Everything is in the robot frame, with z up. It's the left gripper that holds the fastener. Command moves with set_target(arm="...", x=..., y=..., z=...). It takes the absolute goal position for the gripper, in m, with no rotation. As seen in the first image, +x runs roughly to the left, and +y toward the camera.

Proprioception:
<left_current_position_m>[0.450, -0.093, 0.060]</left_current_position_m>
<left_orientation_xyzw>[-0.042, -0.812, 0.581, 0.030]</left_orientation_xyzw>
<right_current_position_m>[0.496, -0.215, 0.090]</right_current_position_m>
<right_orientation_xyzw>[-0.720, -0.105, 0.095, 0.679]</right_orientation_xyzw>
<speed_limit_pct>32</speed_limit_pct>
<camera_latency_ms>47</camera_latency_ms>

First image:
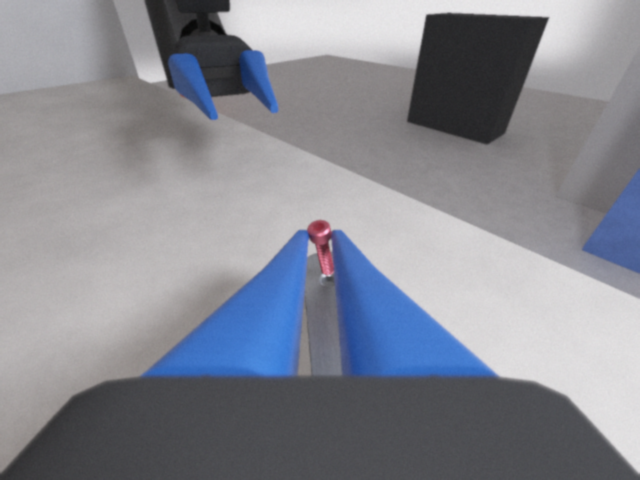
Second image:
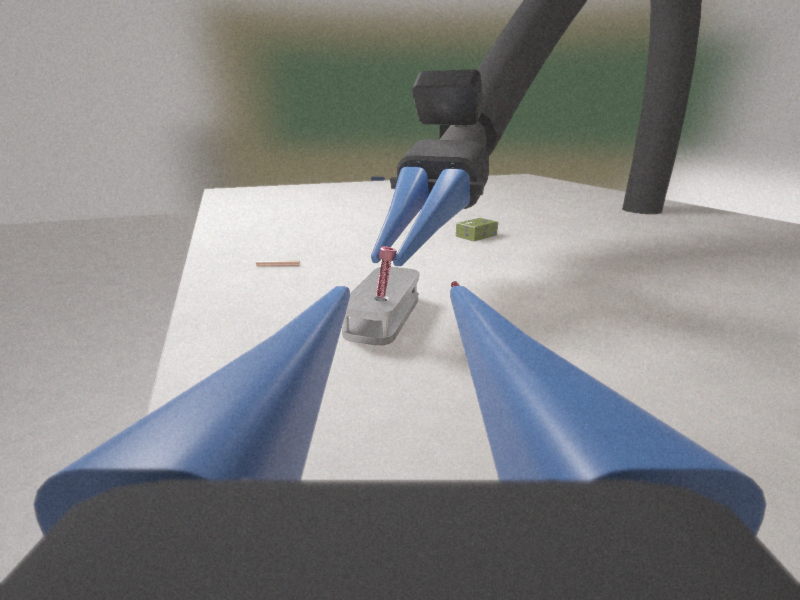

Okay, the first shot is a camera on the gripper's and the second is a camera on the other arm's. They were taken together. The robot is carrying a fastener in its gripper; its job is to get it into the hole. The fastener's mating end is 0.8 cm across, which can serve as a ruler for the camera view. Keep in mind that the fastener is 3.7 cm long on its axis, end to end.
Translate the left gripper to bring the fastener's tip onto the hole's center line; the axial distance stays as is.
set_target(arm="left", x=0.450, y=-0.089, z=0.060)

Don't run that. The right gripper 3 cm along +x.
set_target(arm="right", x=0.526, y=-0.215, z=0.090)
